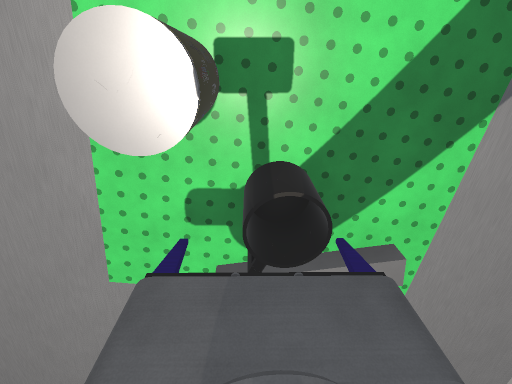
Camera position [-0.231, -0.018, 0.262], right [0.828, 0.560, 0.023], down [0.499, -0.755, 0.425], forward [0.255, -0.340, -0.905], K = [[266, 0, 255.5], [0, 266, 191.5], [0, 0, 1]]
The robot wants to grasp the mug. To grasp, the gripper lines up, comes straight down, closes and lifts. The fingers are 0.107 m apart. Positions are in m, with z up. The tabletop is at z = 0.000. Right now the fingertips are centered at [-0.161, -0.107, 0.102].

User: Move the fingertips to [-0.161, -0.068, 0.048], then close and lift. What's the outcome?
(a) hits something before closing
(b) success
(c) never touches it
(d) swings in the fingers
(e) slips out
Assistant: c

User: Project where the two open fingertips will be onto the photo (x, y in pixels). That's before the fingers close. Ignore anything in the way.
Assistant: [223, 170] and [347, 171]

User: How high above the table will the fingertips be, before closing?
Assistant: 0.048 m

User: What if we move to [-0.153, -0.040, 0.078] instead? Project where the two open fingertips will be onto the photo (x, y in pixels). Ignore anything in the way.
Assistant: [248, 161] and [394, 162]

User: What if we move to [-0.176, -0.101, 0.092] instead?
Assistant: [176, 216] and [322, 216]
